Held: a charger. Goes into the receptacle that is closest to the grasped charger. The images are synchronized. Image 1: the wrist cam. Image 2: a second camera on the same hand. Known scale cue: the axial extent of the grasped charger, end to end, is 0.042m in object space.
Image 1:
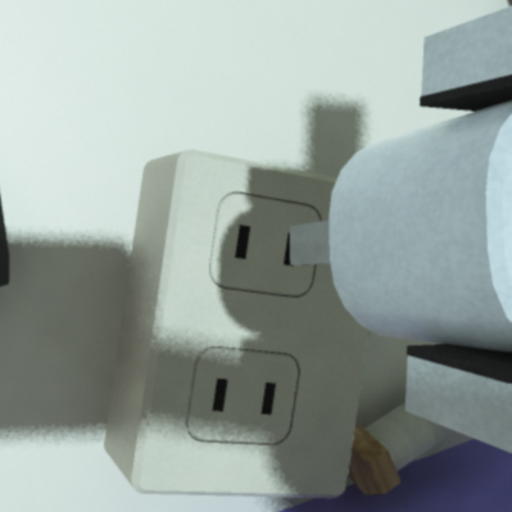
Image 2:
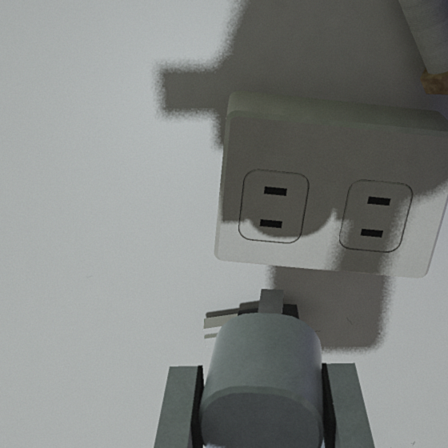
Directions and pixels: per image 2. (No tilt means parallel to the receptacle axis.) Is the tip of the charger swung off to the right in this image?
Yes.

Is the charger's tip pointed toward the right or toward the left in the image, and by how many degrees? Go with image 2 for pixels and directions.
Toward the right, 6°

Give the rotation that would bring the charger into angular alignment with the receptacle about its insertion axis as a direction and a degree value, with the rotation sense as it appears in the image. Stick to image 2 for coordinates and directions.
clockwise 7 deg

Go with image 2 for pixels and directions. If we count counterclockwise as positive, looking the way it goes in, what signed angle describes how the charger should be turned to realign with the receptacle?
-7°

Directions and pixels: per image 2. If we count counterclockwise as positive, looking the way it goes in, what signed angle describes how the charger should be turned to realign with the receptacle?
-7°

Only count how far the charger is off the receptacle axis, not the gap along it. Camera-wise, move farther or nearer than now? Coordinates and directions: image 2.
Nearer

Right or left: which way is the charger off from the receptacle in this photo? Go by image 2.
It's off to the left.

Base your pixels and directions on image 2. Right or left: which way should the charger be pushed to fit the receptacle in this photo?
It should be pushed to the right.
